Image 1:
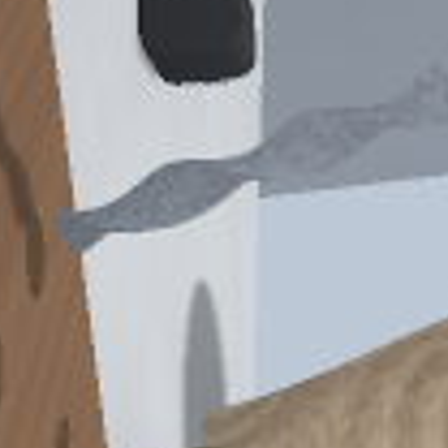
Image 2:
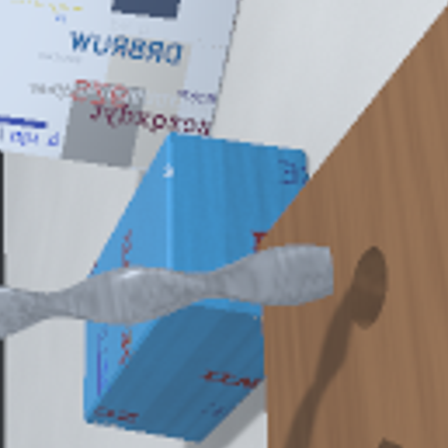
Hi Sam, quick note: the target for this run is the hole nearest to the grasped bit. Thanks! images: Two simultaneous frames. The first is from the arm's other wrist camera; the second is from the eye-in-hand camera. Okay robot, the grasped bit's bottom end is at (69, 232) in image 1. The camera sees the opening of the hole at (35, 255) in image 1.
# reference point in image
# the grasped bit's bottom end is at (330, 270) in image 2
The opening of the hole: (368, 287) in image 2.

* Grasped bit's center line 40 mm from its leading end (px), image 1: (431, 97)
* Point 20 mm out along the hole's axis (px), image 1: (240, 229)
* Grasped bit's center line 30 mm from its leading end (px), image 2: (26, 308)
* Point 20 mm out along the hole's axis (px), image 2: (159, 255)
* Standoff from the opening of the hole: 3.0 mm
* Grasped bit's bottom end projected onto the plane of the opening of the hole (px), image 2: (362, 275)
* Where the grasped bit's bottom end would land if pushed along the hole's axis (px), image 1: (37, 236)

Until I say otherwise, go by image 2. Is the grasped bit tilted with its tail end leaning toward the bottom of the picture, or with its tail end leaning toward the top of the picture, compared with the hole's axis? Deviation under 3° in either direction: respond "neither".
Down

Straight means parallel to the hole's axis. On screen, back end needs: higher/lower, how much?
Higher, 17.8°

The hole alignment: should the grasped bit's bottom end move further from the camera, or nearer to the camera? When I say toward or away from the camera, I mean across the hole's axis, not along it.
Nearer

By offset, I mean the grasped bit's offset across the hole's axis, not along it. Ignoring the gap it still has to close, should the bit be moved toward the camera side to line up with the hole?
Yes

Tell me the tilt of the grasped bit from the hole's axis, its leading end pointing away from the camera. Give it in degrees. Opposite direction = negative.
-12.2

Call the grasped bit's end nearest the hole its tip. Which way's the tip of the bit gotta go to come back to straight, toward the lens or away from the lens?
Away

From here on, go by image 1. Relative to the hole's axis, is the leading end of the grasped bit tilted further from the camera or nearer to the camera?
Further

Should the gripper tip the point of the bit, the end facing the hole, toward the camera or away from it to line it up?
Toward the camera
